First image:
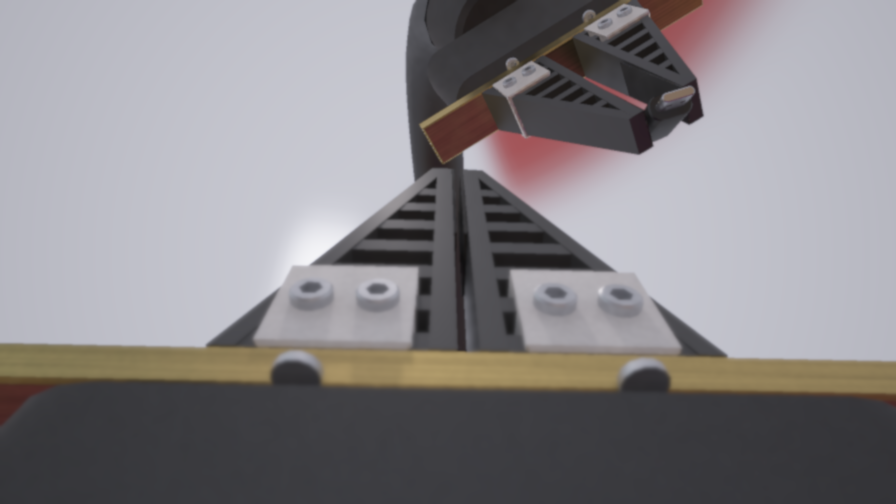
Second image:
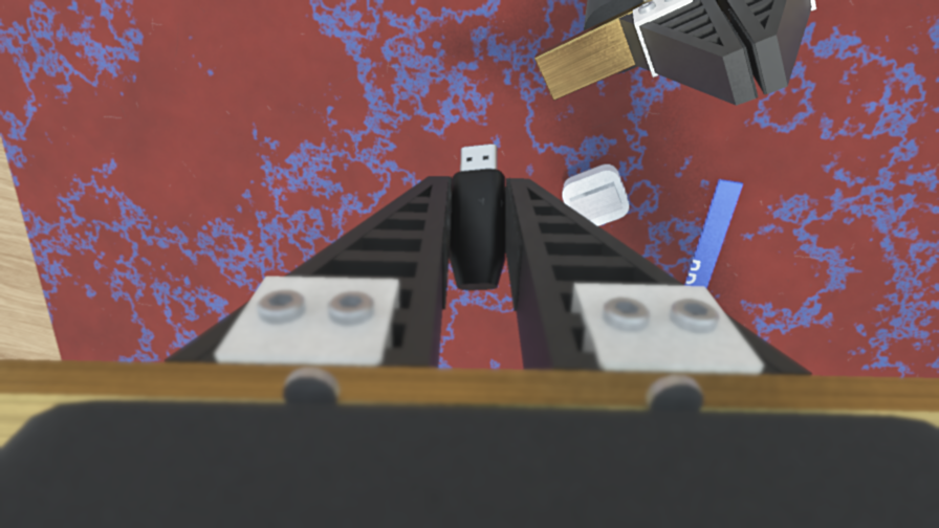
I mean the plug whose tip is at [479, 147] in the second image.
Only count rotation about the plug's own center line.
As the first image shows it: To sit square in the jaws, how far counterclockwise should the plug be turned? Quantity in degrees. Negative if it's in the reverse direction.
15
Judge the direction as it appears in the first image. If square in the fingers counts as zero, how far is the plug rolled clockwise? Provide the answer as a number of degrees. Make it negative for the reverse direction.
15
